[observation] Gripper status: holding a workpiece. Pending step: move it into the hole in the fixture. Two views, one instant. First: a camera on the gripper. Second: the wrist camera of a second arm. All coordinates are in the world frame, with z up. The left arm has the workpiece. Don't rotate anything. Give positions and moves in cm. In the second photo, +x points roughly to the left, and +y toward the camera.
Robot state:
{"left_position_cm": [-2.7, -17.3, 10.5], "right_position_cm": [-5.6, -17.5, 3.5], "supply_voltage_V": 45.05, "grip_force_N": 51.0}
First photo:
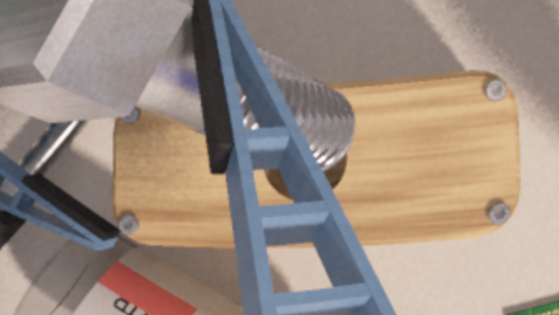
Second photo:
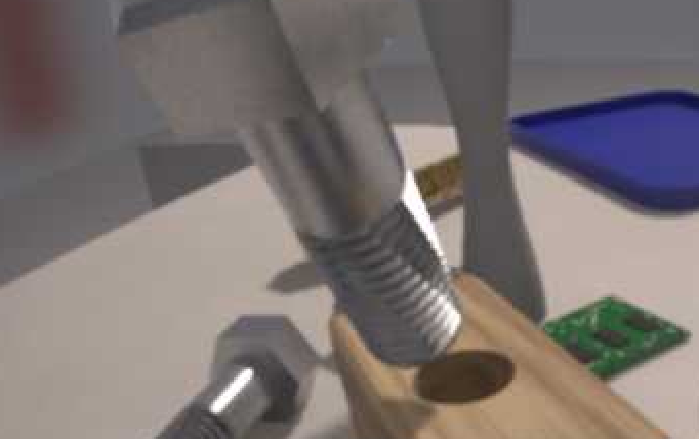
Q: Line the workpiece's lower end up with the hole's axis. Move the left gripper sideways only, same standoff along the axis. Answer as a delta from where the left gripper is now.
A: [-0.8, 0.1, 0.0]

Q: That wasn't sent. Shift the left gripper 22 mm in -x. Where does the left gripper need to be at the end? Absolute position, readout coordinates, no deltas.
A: [-4.9, -17.3, 10.5]
